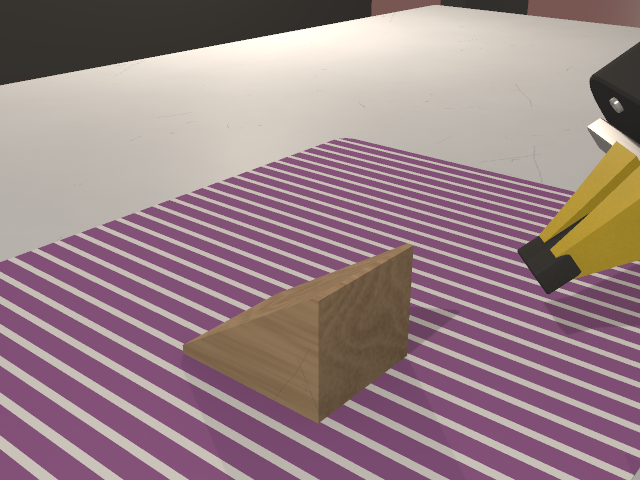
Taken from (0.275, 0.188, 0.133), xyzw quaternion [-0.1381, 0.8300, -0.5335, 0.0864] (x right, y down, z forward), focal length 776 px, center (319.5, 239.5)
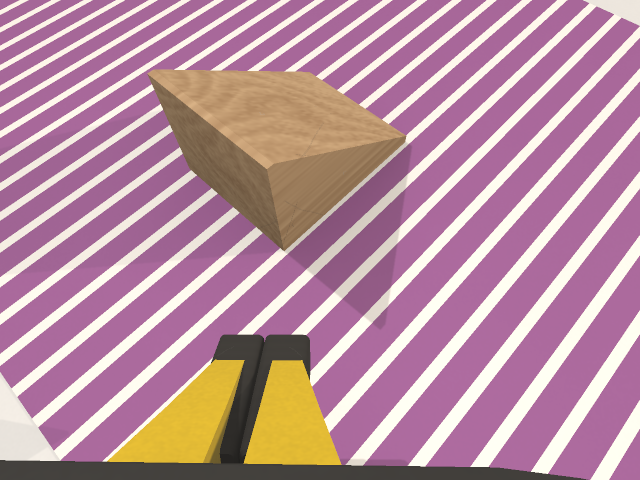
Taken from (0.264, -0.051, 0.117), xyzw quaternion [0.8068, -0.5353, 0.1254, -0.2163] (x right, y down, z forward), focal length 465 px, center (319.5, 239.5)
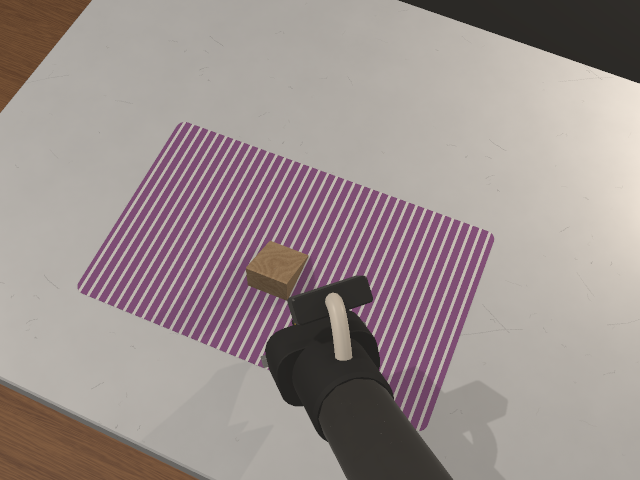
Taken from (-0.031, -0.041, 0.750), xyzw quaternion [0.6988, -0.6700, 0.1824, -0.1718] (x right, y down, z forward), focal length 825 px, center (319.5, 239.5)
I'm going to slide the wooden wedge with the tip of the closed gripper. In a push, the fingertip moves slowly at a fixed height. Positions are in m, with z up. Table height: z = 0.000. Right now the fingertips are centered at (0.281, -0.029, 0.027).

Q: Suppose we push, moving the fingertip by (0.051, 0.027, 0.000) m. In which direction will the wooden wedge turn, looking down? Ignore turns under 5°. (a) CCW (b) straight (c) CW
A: b

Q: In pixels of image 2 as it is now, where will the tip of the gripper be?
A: (261, 128)
